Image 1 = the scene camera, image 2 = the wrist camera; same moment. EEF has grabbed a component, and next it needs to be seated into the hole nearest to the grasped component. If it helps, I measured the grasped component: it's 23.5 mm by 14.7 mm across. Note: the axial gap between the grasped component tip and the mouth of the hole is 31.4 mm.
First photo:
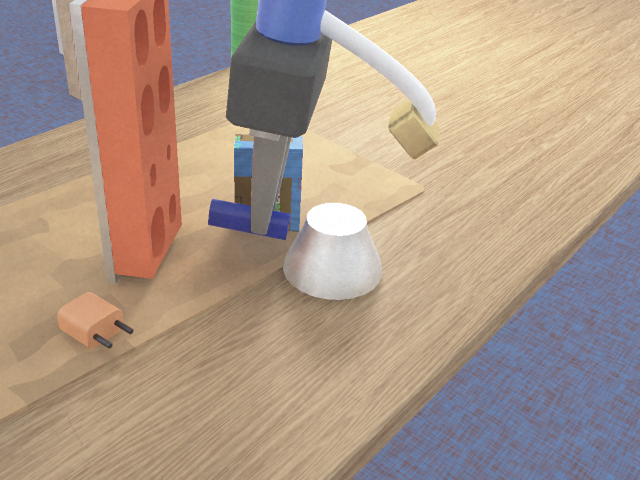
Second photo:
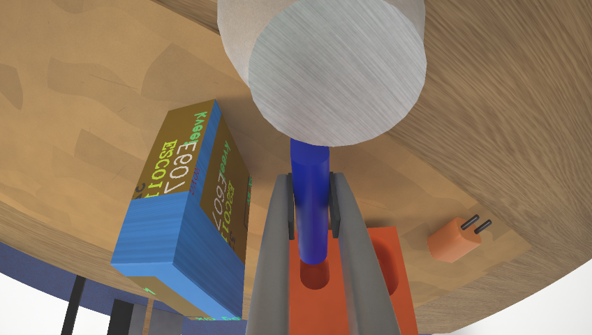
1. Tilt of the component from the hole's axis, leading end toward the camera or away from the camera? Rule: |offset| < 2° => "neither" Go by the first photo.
toward
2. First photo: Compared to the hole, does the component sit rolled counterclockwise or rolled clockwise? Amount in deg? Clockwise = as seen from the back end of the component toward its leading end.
0°
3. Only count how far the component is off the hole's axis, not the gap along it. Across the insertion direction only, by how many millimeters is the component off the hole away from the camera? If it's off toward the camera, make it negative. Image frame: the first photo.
+1 mm
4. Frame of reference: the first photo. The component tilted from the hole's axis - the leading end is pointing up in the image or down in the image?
up
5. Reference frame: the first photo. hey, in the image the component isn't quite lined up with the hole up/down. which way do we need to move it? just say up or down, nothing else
down
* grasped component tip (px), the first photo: [210, 211]
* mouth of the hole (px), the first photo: [172, 209]
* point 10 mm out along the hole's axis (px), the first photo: [184, 210]
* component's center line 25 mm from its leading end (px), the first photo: [240, 217]
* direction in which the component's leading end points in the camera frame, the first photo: [-0.98, -0.19, -0.01]
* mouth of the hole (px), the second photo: [314, 269]
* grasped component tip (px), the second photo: [312, 246]
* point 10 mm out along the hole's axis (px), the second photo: [315, 262]
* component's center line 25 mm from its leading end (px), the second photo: [311, 215]
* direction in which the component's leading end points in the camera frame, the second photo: [0.05, 0.76, 0.65]
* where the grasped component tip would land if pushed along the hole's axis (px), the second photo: [311, 270]
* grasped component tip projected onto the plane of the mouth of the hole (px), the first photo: [173, 207]
